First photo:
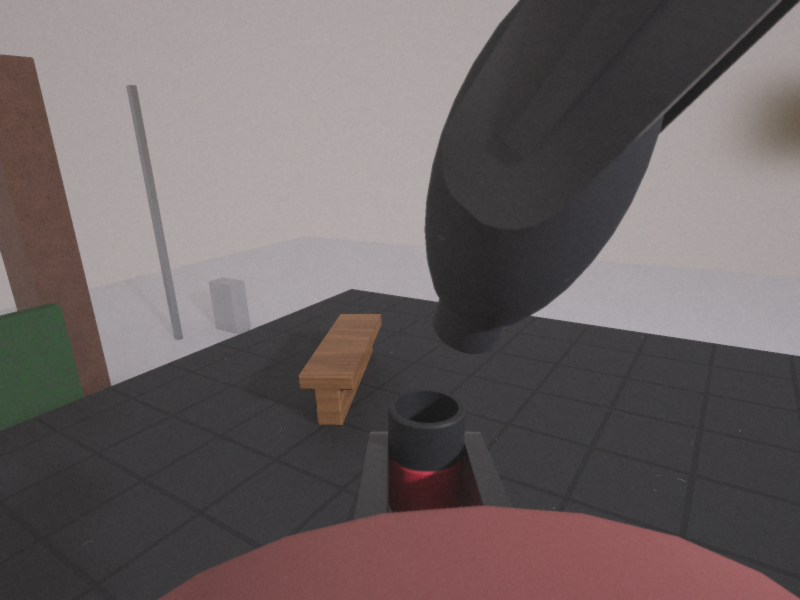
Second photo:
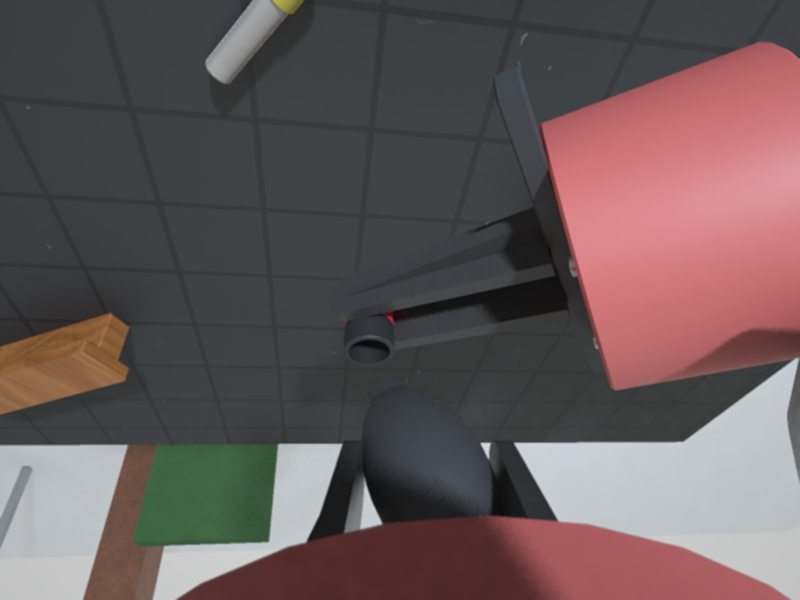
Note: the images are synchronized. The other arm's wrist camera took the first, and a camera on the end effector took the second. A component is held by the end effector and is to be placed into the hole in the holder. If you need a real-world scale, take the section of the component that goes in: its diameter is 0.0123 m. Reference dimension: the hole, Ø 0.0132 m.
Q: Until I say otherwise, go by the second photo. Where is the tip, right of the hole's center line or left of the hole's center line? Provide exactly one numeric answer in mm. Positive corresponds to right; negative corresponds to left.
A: 5.3

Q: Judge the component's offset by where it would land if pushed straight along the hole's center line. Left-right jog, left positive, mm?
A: 5.3 mm

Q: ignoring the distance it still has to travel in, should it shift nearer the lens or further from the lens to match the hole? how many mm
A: further from the lens, 9.5 mm

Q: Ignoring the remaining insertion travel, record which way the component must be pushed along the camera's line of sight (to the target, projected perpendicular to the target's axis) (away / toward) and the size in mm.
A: Away, 9.5 mm

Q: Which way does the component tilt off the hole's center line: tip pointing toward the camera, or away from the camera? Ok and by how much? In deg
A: 22.4° away

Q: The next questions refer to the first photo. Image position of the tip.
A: (464, 329)

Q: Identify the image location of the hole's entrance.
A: (426, 406)

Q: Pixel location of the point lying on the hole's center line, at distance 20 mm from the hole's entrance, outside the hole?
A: (428, 314)

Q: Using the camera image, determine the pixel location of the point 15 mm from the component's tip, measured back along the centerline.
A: (492, 263)

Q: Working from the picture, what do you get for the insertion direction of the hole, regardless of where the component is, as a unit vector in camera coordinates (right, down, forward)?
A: [0.00, 0.95, 0.30]

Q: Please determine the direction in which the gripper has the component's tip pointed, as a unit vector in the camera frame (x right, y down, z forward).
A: [-0.22, 0.74, 0.64]

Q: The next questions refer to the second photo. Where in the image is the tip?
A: (388, 391)

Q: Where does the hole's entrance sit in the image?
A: (369, 352)

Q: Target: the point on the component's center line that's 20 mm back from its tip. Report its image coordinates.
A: (411, 439)

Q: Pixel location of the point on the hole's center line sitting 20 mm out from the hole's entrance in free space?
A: (369, 408)

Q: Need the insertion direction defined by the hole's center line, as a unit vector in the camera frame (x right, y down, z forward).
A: [-0.05, -0.75, 0.66]

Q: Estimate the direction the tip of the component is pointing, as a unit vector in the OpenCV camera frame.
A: [-0.30, -0.42, 0.86]

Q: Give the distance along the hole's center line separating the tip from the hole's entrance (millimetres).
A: 20.3

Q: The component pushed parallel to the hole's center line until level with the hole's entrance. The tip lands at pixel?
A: (386, 333)

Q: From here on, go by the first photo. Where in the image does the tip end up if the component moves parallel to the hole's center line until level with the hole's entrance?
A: (460, 429)
